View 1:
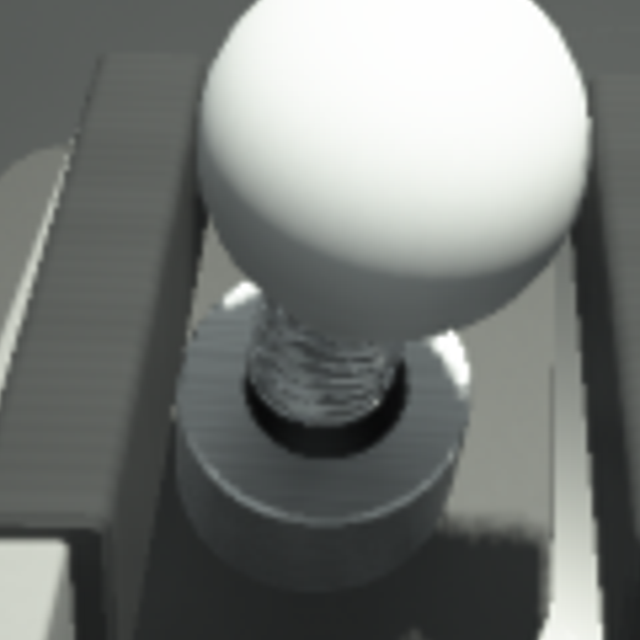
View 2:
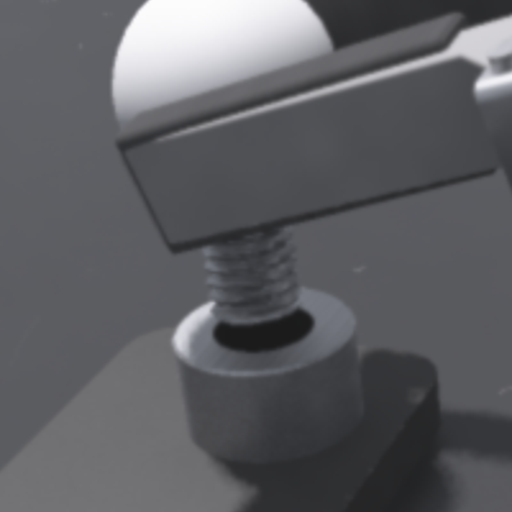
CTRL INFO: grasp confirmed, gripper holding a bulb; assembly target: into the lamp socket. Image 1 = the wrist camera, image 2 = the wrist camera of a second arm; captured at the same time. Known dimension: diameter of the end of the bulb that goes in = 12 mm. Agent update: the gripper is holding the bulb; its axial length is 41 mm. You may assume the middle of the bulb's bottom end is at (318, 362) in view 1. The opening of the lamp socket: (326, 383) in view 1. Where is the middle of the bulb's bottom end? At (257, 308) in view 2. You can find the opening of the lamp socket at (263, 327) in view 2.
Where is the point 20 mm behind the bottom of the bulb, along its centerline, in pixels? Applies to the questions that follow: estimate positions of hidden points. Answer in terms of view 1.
(371, 209)
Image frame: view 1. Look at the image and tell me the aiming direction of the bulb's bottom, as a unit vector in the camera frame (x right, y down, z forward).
[-0.27, 0.70, 0.66]
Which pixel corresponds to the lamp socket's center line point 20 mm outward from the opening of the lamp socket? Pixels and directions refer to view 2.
(244, 181)
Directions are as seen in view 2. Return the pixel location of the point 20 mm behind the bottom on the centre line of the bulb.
(235, 152)
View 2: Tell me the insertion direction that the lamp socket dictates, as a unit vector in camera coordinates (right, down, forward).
[0.13, 0.81, 0.57]
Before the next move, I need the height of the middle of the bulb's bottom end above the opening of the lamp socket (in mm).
3.2
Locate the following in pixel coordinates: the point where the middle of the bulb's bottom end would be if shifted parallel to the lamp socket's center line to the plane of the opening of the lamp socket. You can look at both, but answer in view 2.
(260, 330)
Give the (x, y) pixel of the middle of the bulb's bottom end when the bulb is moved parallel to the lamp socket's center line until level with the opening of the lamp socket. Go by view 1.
(315, 382)
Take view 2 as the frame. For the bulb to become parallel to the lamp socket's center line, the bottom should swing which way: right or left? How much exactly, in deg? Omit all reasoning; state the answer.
1° left
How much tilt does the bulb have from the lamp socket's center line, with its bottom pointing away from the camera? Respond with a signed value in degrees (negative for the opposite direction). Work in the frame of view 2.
-8
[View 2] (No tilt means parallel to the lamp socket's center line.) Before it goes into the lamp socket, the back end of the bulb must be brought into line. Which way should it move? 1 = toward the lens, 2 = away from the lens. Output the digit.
1
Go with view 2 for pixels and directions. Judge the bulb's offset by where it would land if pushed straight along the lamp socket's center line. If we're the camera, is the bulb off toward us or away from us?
toward us
